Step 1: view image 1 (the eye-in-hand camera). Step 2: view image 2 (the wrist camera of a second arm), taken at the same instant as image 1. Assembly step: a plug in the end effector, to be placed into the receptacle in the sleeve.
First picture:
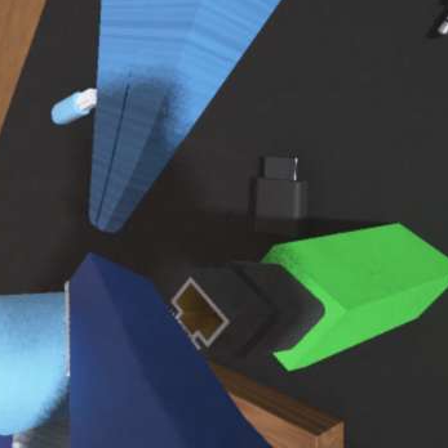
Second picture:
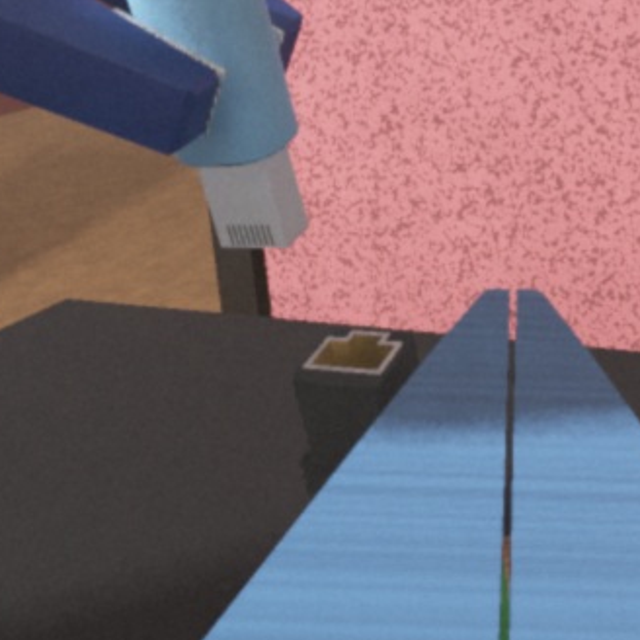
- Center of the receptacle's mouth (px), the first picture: (198, 311)
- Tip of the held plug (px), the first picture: (171, 333)
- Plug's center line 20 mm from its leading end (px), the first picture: (104, 344)
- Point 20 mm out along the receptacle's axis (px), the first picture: (146, 314)
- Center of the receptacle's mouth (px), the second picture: (353, 355)
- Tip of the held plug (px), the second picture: (265, 237)
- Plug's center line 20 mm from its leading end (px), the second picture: (230, 115)
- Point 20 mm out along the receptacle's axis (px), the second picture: (326, 242)
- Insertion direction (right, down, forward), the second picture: [0.15, 0.92, 0.36]
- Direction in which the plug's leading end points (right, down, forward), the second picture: [0.18, 0.92, 0.35]
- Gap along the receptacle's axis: 22.6 mm
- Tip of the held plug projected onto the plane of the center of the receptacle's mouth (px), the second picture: (298, 365)
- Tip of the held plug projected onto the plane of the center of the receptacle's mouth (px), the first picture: (231, 327)
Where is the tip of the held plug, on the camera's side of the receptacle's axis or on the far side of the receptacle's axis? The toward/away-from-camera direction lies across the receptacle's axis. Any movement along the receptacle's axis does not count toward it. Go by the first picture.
Camera's side
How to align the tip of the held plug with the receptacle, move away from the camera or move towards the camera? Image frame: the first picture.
Away
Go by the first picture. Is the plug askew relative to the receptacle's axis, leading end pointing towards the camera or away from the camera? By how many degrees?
1 degree away
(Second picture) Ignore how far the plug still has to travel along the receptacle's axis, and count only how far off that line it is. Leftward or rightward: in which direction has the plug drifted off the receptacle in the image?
Leftward
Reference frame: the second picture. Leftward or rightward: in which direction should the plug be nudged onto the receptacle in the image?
Rightward
